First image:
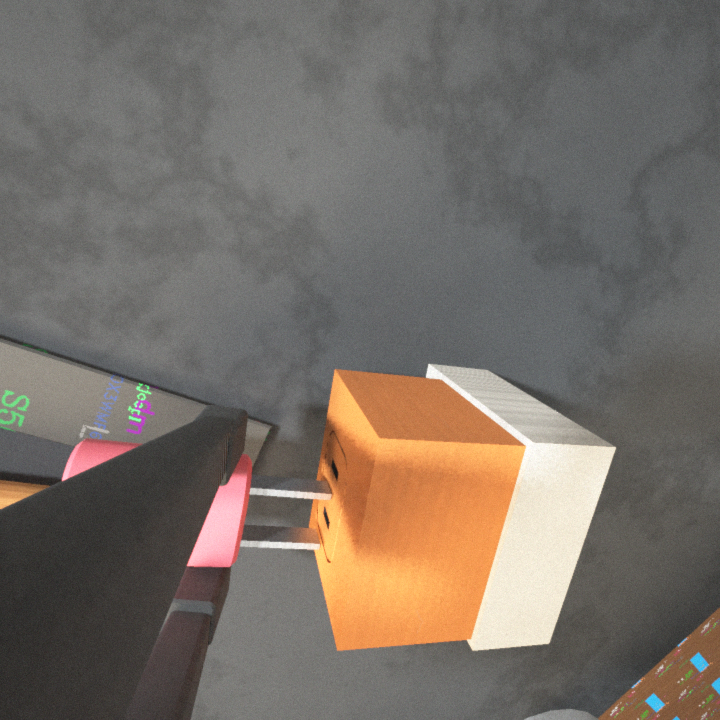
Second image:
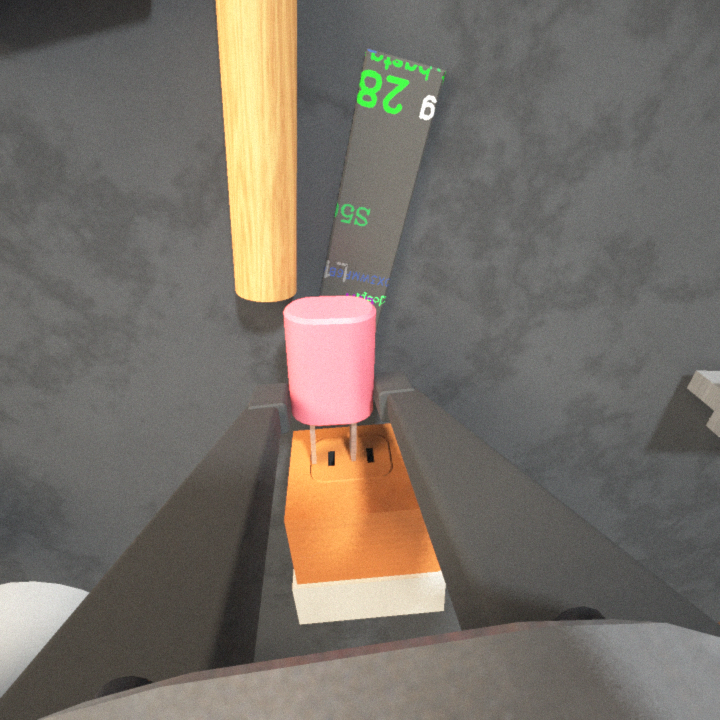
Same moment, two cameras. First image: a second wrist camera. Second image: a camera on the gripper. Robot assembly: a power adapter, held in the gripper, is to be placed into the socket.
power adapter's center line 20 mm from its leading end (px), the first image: (237, 509)
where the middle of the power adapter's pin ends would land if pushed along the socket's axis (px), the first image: (326, 514)
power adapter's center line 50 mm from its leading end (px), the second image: (330, 317)
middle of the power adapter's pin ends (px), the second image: (333, 456)
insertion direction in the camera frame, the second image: [0.05, 0.86, 0.51]
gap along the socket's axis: 0.6 mm
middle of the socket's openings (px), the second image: (350, 456)
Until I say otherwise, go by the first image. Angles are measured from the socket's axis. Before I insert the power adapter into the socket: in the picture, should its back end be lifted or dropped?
Dropped
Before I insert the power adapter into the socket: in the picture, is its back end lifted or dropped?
Lifted
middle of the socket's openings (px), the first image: (330, 493)
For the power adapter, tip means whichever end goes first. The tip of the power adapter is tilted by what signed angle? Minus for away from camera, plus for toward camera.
-2°
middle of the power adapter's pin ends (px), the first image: (324, 514)
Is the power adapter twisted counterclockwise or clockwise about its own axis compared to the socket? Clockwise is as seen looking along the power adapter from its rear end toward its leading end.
counterclockwise
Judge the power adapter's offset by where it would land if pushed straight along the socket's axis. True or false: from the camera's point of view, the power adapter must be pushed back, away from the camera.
False
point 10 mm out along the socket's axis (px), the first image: (287, 493)
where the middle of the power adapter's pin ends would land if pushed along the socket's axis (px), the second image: (333, 458)
